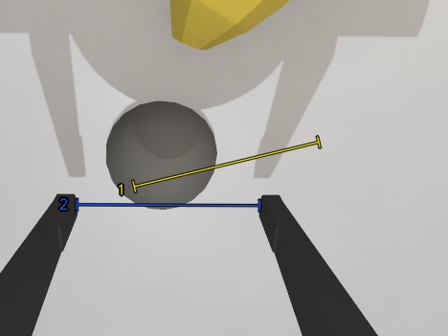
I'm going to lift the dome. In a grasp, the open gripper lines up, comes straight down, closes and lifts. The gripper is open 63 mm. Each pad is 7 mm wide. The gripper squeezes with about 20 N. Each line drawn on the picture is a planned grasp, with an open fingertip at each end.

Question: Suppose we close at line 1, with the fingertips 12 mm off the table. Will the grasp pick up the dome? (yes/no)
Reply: no
